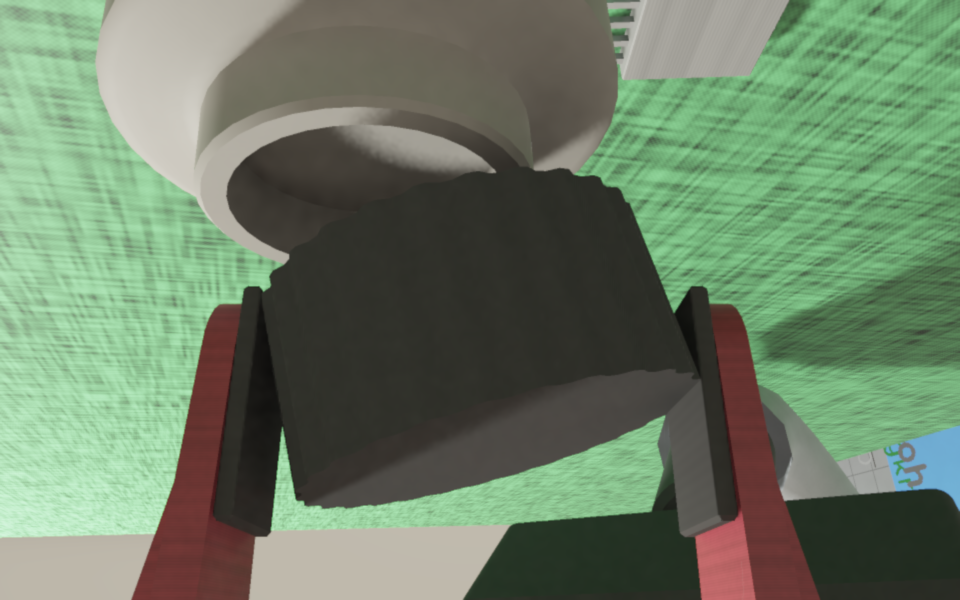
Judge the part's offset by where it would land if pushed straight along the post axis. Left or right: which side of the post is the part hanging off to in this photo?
right
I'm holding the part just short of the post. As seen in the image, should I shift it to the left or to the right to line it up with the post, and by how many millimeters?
To the left, 9.9 mm
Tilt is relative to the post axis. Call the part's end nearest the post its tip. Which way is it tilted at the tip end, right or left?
left
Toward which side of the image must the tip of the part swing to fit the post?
Right
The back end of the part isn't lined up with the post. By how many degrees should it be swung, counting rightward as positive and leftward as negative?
-12.1°
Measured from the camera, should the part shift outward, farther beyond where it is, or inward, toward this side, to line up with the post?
Inward
